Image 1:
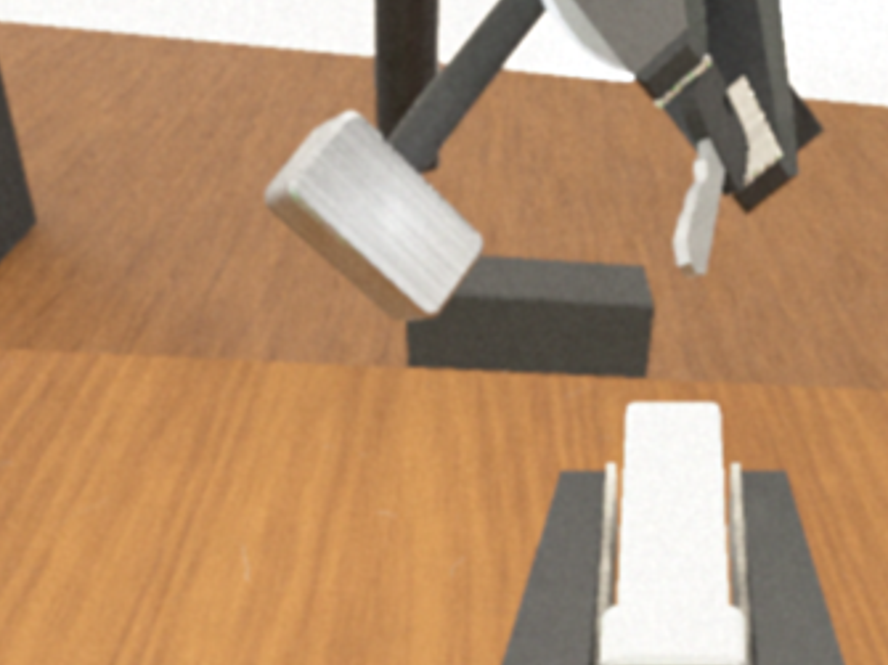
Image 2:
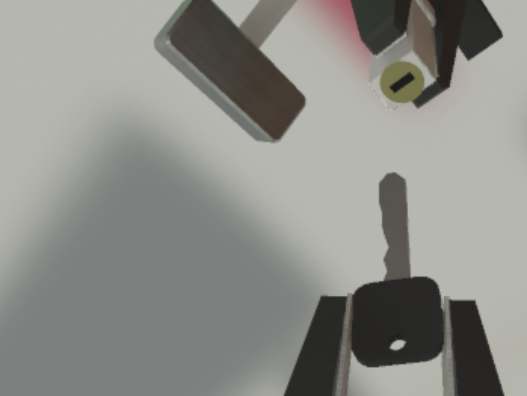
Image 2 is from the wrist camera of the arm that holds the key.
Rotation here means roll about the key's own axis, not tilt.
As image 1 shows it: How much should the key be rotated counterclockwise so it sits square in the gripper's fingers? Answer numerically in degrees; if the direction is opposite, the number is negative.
11.6
